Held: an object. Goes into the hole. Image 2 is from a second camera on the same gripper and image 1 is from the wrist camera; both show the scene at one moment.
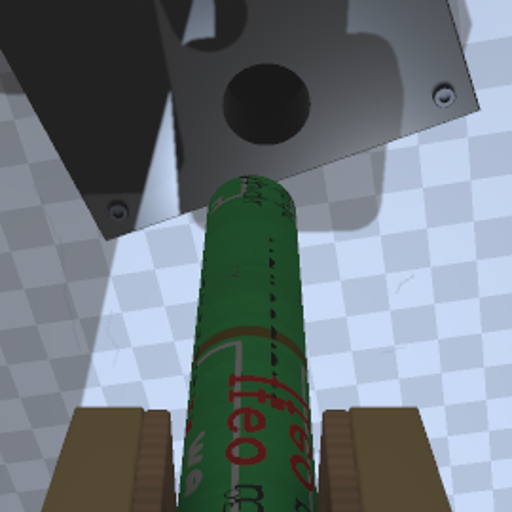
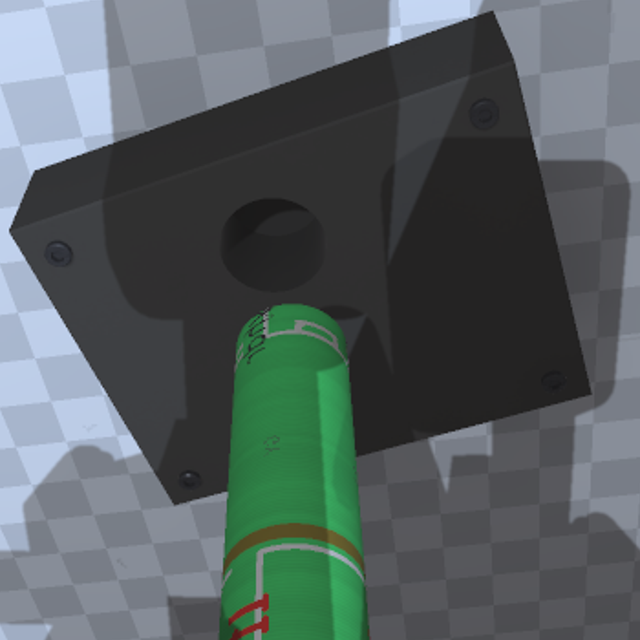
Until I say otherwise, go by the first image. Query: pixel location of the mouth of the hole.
(266, 105)

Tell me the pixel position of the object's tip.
(251, 209)

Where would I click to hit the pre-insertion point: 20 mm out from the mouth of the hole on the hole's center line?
(268, 152)

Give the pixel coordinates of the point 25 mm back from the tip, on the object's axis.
(250, 306)

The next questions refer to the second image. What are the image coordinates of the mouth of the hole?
(273, 246)

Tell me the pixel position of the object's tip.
(291, 343)

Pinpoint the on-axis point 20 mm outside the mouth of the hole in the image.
(270, 323)

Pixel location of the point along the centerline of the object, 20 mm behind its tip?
(292, 450)

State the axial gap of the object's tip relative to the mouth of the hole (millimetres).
30.8

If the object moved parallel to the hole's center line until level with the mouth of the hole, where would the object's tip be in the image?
(292, 220)

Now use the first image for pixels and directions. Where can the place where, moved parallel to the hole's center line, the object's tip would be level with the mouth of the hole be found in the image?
(251, 128)

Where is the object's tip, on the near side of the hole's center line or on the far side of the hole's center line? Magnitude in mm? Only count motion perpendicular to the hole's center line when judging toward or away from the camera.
4.4 mm to the far side

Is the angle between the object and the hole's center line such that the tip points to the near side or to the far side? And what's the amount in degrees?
1° to the near side

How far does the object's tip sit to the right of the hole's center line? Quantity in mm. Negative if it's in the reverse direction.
-2.8

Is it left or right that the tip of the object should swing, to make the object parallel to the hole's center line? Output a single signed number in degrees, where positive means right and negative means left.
0

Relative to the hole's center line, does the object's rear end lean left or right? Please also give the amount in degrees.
0°
